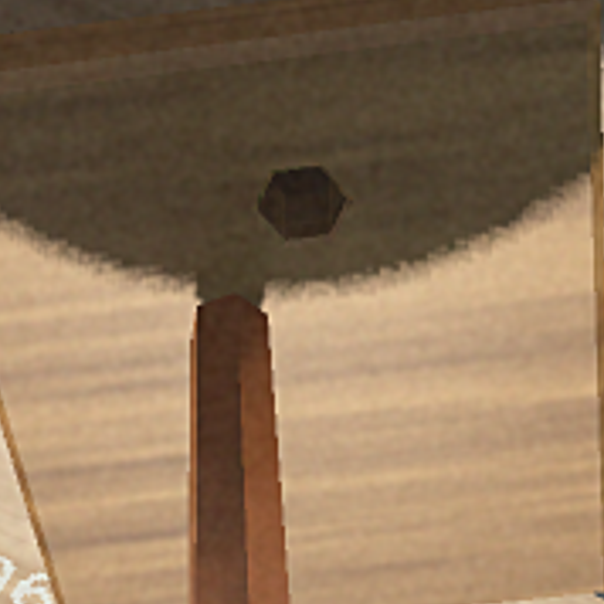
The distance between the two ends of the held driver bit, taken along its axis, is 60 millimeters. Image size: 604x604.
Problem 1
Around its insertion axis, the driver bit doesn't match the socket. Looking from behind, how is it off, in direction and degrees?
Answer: Counter-clockwise by 11°
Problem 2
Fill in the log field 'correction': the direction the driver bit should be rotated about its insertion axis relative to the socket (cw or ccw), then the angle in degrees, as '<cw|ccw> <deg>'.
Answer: cw 11
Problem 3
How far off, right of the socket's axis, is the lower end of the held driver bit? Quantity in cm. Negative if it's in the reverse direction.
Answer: -0.65
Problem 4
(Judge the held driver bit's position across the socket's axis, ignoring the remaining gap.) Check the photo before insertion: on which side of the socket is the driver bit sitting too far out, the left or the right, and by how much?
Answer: The left, 6.5 mm
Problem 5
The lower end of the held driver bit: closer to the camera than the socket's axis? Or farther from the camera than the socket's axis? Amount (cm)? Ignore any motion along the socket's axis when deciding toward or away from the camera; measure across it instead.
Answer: 1.10 cm farther
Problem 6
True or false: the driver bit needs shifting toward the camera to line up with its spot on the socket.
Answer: True
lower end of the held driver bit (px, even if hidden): (229, 324)
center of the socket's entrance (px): (302, 206)
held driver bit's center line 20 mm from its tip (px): (233, 458)
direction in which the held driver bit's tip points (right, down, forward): [-0.09, -0.50, 0.86]
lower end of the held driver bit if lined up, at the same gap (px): (302, 226)
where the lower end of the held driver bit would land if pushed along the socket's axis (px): (230, 302)
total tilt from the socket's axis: 3°
